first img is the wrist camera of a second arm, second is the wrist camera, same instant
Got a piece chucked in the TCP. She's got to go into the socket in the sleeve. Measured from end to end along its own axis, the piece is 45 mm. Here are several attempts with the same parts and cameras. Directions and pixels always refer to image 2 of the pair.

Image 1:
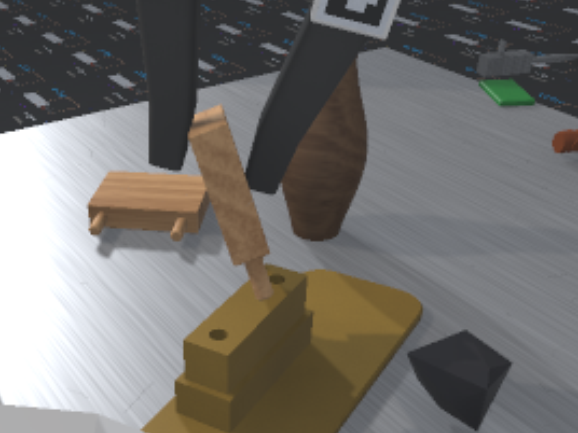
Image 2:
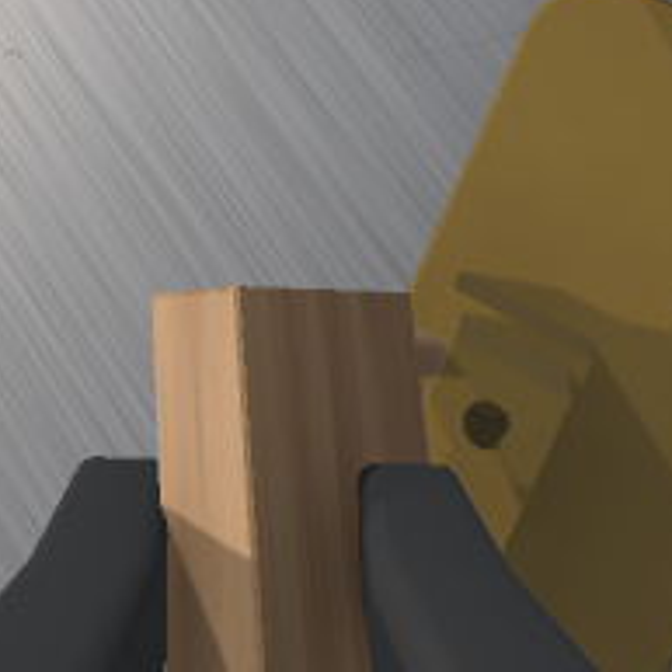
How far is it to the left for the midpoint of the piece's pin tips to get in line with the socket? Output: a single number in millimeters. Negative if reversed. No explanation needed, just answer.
1.3

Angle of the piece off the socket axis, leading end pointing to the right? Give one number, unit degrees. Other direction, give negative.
23

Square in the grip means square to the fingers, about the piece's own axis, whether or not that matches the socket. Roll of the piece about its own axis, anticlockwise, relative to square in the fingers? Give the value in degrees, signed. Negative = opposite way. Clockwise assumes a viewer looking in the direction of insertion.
4

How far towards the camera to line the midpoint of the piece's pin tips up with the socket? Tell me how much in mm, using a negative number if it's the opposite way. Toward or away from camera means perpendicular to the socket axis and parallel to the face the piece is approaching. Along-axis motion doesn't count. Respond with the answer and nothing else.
-7.0

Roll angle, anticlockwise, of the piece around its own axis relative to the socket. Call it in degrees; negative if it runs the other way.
35
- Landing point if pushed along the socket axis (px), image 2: (451, 499)

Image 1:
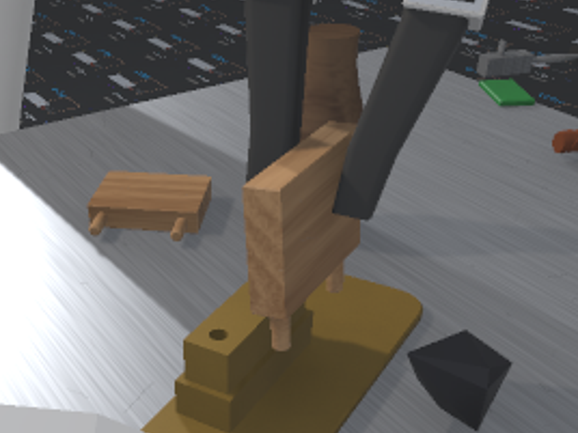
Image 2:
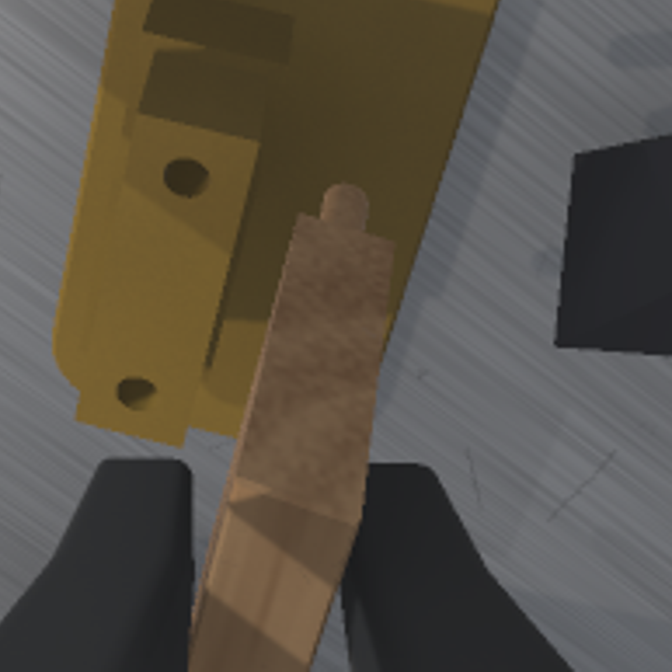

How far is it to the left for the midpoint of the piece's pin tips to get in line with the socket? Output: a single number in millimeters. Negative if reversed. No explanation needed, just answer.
17.6

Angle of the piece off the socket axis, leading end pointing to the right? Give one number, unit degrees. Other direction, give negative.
6

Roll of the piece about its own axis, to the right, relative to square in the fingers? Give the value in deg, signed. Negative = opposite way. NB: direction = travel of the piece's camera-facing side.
12

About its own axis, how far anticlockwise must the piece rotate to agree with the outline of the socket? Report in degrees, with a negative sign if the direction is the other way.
0
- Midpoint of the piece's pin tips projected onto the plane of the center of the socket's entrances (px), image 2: (314, 310)

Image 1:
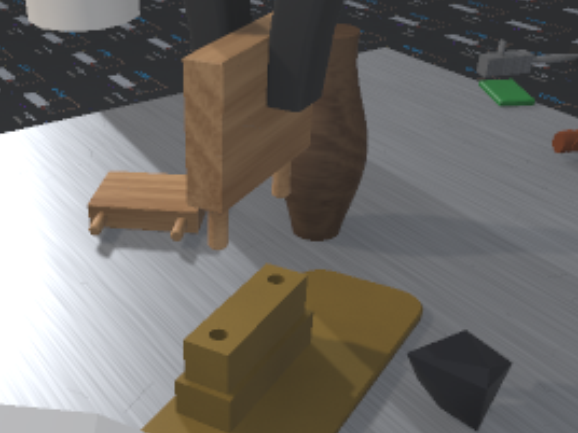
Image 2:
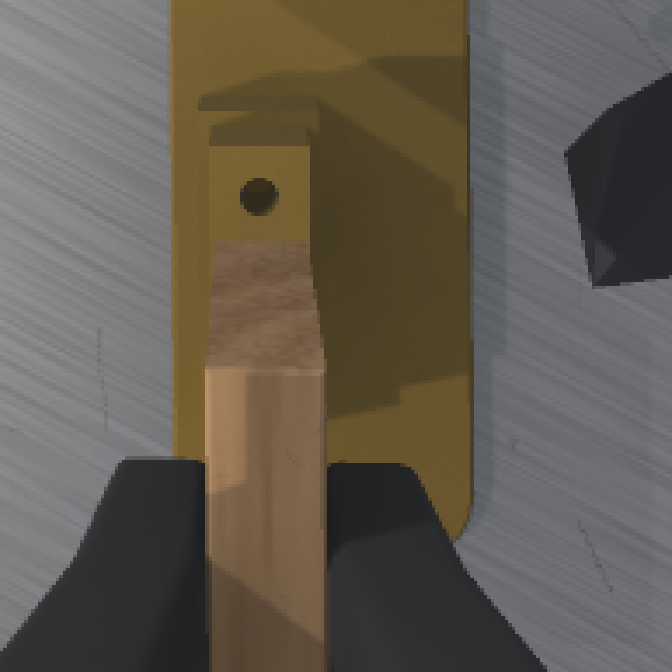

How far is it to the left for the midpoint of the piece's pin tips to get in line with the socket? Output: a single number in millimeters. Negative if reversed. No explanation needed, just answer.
0.0

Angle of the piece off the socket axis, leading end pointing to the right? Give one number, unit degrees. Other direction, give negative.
0

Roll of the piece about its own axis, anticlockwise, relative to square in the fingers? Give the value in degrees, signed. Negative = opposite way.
0

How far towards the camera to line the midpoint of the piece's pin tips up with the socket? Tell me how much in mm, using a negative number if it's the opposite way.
0.0

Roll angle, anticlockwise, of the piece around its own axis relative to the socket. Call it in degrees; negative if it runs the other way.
0
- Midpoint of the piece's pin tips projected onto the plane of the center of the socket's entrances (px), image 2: (260, 317)

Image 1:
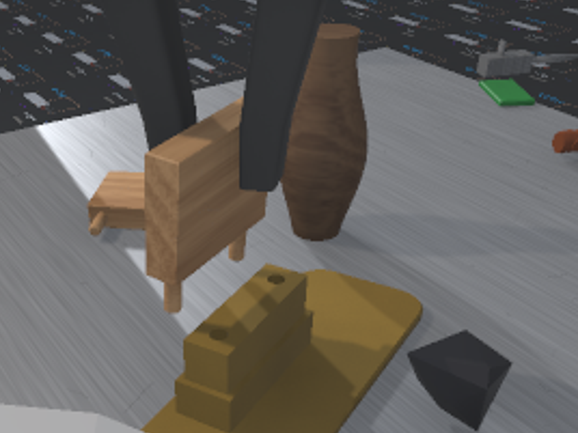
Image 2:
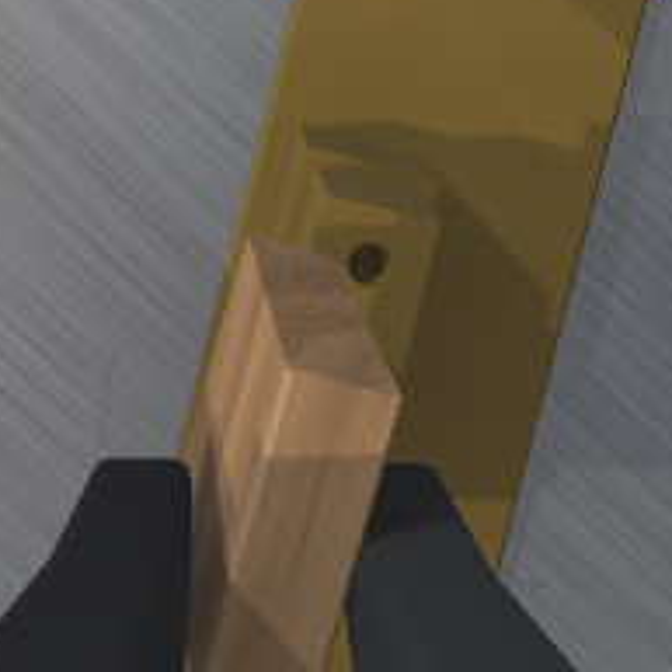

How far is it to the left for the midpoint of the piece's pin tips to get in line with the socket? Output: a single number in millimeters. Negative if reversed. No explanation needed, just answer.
-12.8

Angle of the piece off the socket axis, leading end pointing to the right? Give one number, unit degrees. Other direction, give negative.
-4

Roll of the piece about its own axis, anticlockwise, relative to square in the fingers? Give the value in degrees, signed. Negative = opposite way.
-16

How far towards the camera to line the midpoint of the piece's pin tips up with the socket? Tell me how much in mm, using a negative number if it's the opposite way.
-3.5

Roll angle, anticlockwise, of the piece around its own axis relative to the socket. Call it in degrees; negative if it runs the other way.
-1
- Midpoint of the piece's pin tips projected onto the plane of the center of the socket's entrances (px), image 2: (223, 380)
